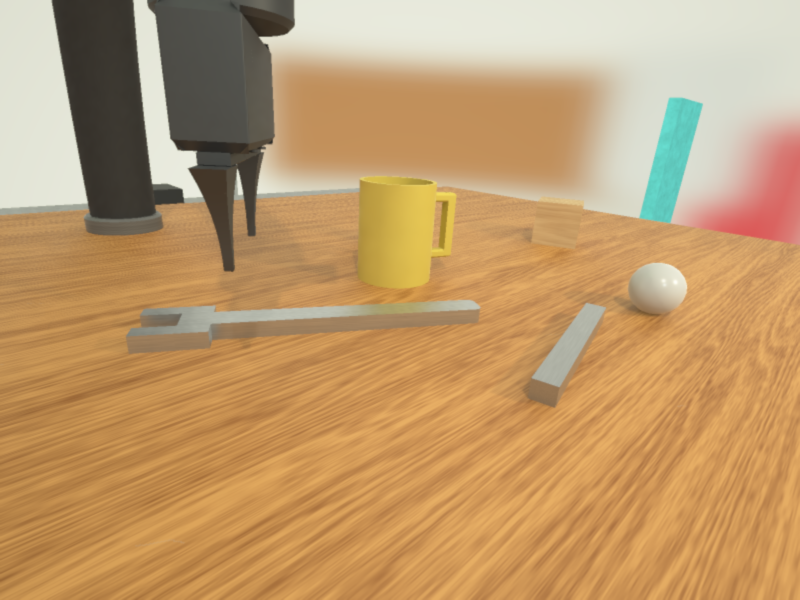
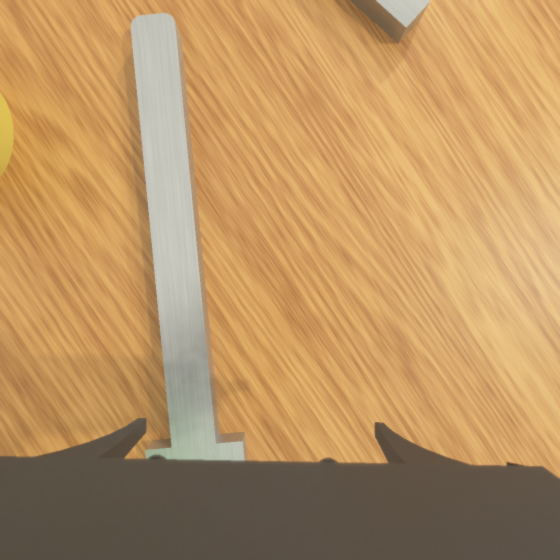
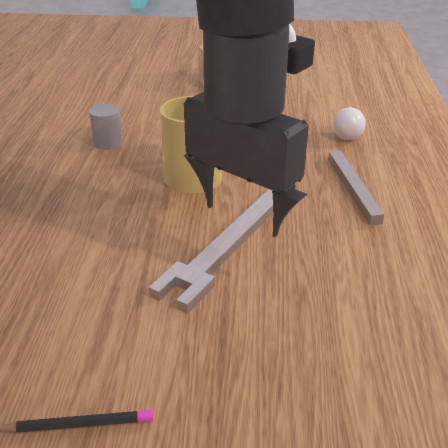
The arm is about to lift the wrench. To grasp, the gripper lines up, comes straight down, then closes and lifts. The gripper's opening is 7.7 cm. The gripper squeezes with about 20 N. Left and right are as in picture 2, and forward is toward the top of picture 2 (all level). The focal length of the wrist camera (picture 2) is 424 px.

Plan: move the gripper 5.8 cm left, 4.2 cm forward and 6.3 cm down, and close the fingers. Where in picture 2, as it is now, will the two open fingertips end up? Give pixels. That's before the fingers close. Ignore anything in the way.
(70, 294) and (227, 296)

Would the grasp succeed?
Yes
